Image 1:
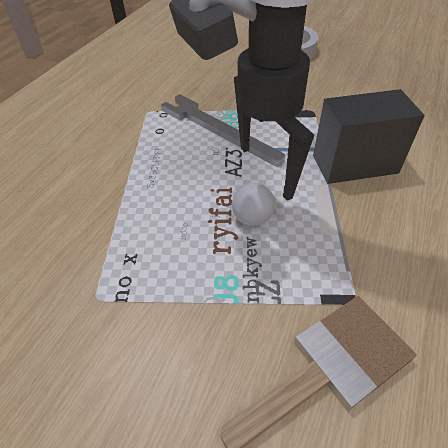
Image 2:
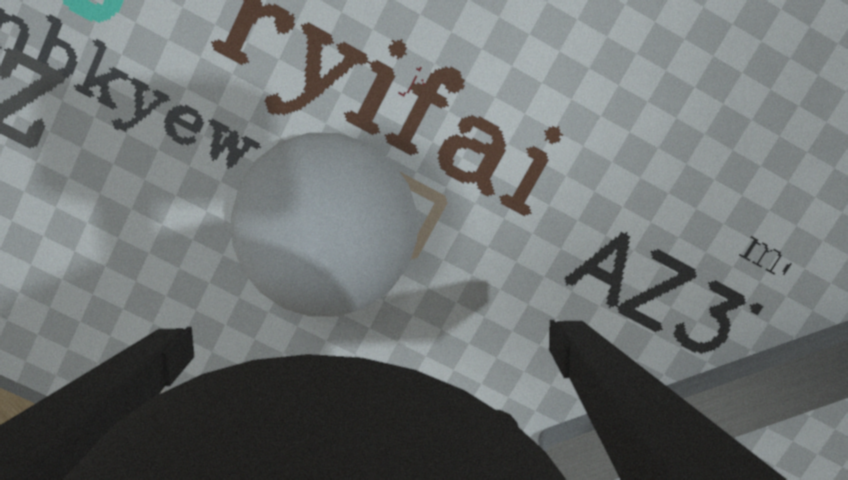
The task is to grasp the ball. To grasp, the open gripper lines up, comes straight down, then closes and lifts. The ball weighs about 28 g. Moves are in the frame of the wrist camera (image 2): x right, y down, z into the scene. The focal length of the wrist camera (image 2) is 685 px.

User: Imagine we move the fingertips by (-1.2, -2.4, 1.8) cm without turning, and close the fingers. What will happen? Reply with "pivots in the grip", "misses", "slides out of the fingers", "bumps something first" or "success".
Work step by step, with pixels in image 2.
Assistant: Open fingertips: (167, 229) and (484, 223)
Their height above the table: 2.5 cm
Way in: clear.
The fingers overlap it by 1.9 cm from their tips.
Width at the pads: 4.3 cm
Once gripped, the pads press on it about 10° from head-on.
Weight: about 28 g
Center of mass: (325, 224), 0.1 cm horizontally from the middle of where it's gripped
The pads can hold that.
Answer: success
